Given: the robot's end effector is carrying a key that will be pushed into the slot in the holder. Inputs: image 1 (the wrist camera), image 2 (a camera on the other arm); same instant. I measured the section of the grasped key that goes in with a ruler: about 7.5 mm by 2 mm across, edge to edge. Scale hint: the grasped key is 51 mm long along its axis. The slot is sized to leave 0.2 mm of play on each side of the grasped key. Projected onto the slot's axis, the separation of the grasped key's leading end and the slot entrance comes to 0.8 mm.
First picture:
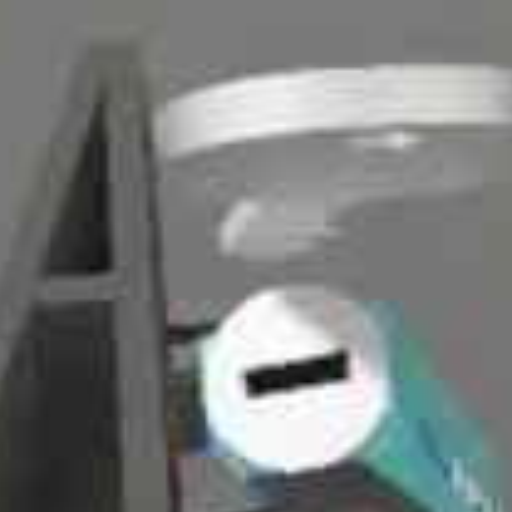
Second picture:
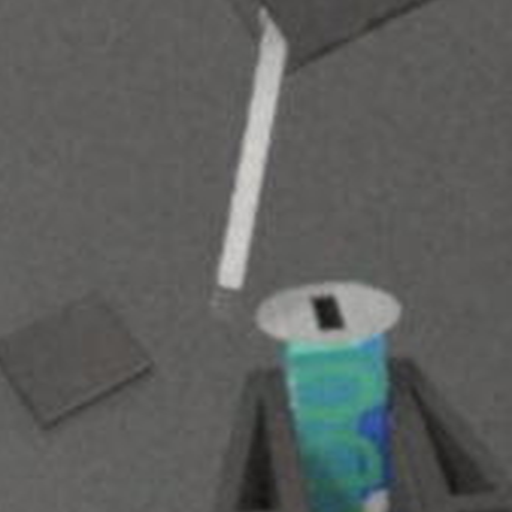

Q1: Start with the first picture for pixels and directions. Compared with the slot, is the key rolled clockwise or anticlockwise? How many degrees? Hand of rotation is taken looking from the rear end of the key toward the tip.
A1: 3 deg clockwise
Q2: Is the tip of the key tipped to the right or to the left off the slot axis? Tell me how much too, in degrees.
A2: 23 deg left
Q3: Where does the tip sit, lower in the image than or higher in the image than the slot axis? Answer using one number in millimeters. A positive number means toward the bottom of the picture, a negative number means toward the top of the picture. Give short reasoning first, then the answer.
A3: Tip at (269, 244), slot at (296, 375)
Gap along the axis ≈ 0.8 mm
Pushed straight in, it lands at (272, 248)
Its miss has a component of 129.3 px toward the top of the picture
Scale that way ≈ 13.03 px/mm
Offset = 129.3 / 13.03 = 9.9 mm
=> -9.9
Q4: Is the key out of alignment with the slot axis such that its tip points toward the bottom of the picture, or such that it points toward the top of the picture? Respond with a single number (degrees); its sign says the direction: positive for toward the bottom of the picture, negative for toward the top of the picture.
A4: -16
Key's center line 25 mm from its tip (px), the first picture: (320, 184)
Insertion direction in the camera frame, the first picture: [0.42, 0.52, 0.75]
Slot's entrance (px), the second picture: (327, 313)
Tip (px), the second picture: (222, 317)
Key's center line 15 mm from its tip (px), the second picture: (251, 162)
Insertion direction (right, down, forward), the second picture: [0.12, 0.91, 0.39]
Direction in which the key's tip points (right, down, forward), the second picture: [-0.18, 0.98, 0.02]
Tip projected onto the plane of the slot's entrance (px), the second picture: (222, 325)
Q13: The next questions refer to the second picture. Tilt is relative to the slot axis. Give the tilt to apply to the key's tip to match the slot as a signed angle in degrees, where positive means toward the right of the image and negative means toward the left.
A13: +15°
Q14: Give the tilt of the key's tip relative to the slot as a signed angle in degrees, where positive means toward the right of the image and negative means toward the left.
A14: -15°
